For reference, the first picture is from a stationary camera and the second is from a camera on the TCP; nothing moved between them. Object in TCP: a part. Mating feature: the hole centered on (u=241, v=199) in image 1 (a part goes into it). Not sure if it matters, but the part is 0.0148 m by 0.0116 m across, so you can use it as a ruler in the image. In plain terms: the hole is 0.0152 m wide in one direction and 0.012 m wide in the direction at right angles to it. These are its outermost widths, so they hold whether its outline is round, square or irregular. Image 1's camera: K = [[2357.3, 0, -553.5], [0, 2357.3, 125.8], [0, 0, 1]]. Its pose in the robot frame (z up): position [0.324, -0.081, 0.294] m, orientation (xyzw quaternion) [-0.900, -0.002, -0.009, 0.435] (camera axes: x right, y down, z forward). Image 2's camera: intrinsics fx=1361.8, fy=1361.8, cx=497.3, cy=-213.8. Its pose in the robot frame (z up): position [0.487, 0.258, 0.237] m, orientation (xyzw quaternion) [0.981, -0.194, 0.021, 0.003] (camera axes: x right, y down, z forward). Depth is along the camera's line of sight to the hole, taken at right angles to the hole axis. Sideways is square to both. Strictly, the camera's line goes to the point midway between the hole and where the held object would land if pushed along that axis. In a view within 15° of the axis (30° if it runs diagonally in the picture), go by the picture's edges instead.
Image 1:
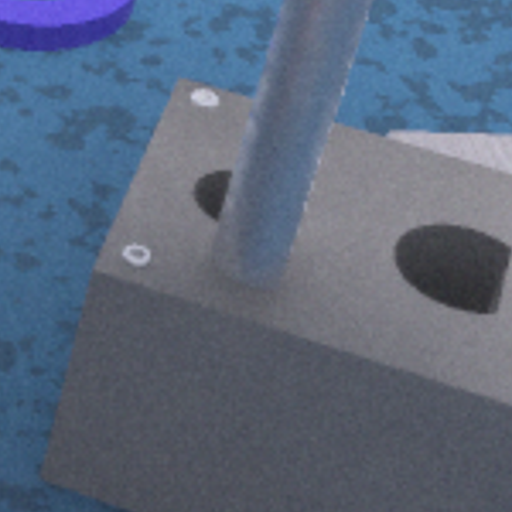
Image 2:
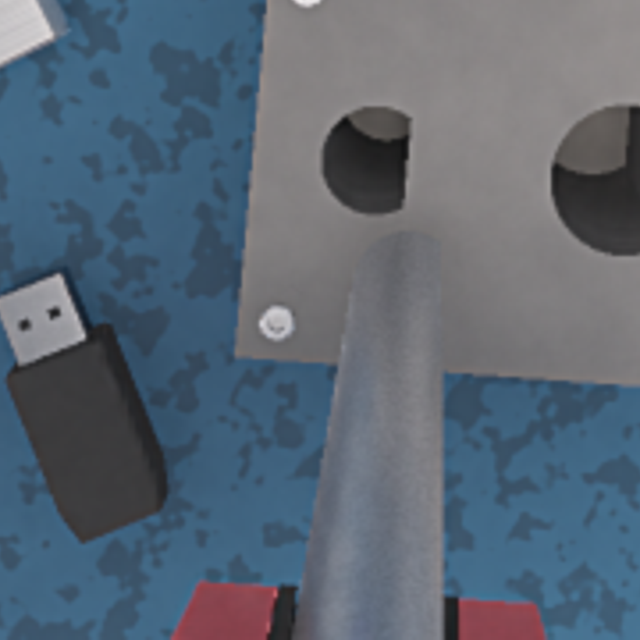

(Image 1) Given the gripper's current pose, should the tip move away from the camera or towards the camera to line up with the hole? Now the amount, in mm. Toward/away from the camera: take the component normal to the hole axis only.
Away, 16 mm
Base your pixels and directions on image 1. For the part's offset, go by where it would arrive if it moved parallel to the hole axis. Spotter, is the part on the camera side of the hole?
Yes
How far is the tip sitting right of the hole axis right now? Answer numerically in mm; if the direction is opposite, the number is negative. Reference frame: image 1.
5
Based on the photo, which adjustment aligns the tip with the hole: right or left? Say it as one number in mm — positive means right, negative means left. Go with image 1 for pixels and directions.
-5
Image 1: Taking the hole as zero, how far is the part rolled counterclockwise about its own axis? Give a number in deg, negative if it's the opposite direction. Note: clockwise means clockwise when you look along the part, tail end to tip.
0
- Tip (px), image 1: [258, 261]
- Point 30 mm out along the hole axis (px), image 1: [284, 52]
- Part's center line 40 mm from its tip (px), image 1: [320, 59]
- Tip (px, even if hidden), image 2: [407, 282]
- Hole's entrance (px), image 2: [375, 160]
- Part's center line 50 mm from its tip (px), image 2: [394, 468]
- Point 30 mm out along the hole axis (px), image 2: [363, 230]
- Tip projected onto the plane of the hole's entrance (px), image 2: [407, 278]
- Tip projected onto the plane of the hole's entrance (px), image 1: [255, 268]
